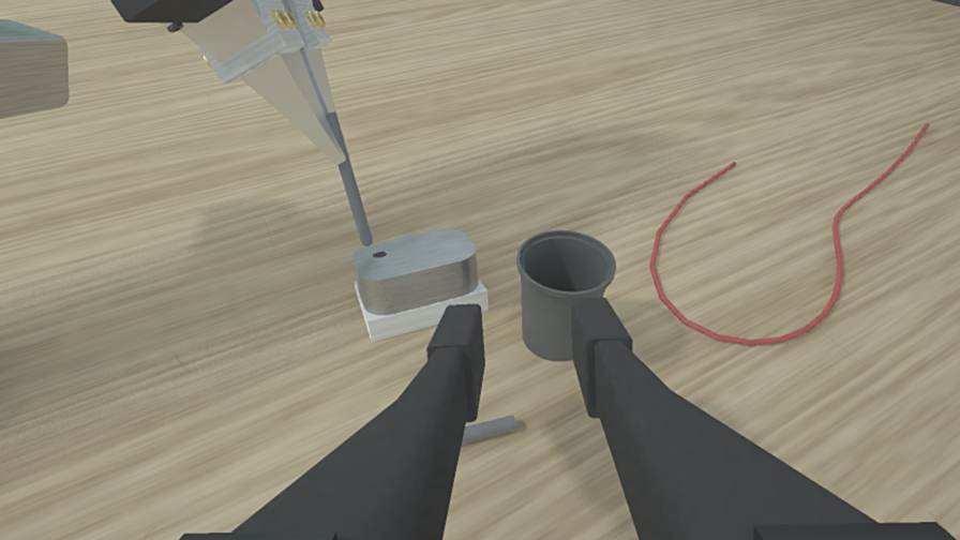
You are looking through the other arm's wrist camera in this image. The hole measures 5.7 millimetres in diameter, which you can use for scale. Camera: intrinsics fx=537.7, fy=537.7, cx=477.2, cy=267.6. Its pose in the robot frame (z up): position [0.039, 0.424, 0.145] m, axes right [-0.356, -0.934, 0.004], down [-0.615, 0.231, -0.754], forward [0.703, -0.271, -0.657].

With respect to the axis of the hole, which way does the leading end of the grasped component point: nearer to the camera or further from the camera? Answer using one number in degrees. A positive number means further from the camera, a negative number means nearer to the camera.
-8

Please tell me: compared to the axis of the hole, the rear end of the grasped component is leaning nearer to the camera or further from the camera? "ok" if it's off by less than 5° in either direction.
further

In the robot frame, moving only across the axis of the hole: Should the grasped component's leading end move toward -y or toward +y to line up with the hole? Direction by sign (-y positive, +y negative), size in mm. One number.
3.8

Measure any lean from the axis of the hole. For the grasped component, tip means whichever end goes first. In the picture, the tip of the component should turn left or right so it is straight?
left

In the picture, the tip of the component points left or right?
right

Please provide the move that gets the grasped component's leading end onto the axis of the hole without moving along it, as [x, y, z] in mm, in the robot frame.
[-1.7, -3.8, 0.3]

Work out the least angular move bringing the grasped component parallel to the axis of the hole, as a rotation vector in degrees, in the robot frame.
[4, -8, -1]
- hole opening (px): (379,254)
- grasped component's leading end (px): (368,245)
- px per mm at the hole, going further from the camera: 1.1
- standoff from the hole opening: 4.0 mm
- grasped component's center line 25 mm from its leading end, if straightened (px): (357,188)
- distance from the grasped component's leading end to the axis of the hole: 4.1 mm
